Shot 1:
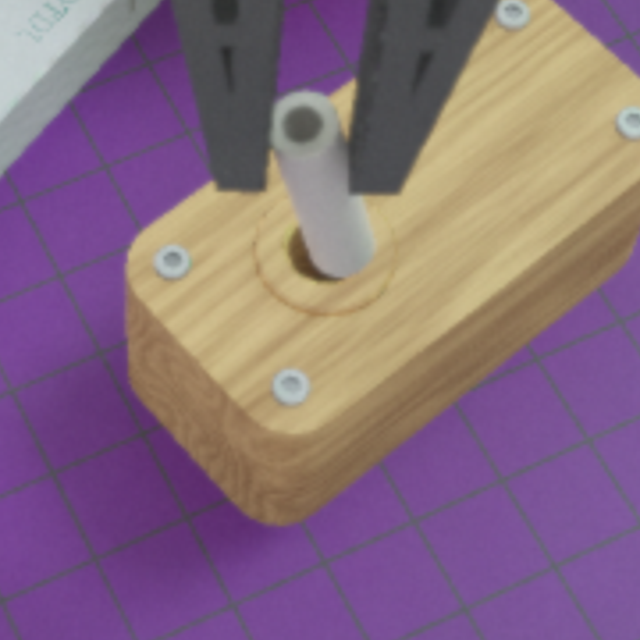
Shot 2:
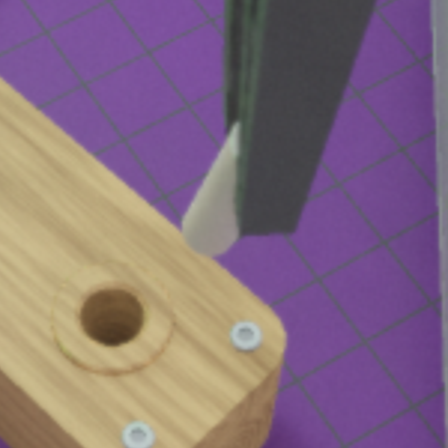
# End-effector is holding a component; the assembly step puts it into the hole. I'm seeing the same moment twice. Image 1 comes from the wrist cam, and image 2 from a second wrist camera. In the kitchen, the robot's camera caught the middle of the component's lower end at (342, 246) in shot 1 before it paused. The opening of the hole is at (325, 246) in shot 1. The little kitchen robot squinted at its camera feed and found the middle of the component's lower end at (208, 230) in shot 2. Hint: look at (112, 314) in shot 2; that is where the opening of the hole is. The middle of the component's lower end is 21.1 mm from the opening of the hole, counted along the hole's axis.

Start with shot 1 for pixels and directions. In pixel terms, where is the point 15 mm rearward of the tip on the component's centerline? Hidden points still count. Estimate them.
(323, 188)
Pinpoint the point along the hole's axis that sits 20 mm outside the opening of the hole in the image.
(339, 153)
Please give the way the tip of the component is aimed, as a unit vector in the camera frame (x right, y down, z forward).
[0.22, 0.39, 0.89]
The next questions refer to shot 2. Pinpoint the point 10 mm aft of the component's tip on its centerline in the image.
(224, 203)
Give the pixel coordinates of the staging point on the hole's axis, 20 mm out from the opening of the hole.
(111, 240)
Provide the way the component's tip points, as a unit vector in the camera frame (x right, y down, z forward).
[-0.13, 0.33, 0.93]
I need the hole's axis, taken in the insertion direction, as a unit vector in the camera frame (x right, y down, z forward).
[0.01, 0.51, 0.86]
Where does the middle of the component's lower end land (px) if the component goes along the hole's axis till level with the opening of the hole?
(201, 309)
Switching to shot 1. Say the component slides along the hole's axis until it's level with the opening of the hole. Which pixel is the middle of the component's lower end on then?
(326, 340)
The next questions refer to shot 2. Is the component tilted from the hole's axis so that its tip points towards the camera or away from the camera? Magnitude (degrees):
11° away
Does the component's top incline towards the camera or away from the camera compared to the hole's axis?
Towards
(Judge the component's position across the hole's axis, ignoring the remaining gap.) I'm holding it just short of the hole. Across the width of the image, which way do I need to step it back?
To the left.
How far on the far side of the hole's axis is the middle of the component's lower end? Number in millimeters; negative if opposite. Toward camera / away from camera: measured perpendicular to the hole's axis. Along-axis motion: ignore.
1.3
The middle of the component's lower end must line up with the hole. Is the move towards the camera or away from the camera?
Towards
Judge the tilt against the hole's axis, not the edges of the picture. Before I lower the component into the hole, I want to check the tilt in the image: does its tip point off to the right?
No
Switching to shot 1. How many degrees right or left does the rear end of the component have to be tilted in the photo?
10° right.
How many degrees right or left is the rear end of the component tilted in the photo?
10° left.
